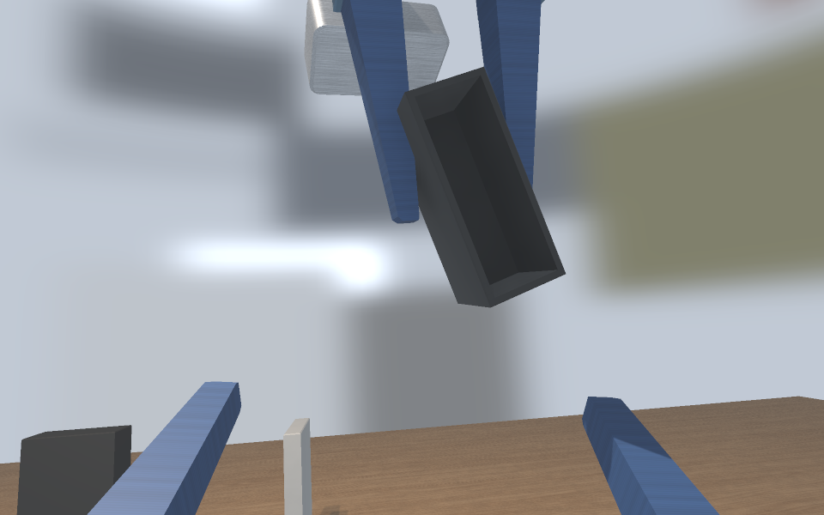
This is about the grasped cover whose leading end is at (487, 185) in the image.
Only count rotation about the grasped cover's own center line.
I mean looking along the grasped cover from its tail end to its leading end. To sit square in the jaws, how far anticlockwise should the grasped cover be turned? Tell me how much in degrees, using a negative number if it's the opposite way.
17
